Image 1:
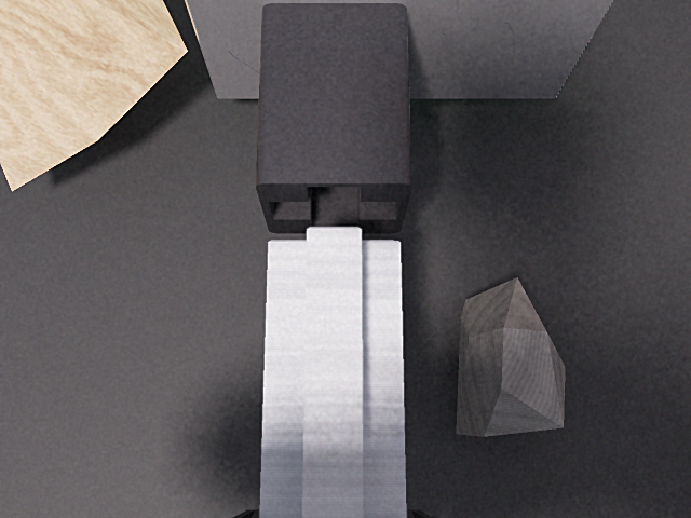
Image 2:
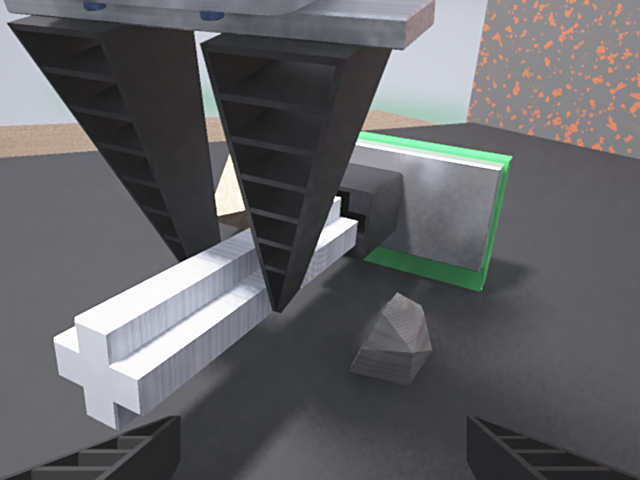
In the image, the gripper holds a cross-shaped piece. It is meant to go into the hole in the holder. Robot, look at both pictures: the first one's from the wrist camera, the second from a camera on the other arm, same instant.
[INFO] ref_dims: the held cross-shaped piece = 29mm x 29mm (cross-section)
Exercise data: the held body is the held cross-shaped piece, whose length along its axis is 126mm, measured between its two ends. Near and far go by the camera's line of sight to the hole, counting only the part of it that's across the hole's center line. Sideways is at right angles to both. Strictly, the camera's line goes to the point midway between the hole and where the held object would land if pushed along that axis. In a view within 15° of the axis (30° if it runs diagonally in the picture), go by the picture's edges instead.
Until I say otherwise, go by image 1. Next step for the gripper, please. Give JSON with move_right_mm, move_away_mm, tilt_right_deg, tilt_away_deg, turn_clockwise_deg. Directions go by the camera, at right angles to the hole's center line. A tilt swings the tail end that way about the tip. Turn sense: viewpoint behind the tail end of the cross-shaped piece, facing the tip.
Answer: {"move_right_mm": 0.0, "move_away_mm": 0.0, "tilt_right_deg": 0, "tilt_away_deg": 0, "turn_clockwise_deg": 0}
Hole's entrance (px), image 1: (334, 211)
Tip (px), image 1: (334, 246)
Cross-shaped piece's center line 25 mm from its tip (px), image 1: (334, 356)
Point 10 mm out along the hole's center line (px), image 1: (334, 252)
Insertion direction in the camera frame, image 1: [0.00, -0.96, 0.28]
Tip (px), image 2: (327, 225)
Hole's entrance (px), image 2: (335, 220)
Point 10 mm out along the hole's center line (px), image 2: (326, 226)
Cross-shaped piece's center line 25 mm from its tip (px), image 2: (300, 243)
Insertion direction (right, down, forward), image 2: [0.44, -0.31, 0.84]
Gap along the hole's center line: 0.87 cm
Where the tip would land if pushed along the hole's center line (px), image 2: (335, 220)
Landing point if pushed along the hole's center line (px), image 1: (334, 211)
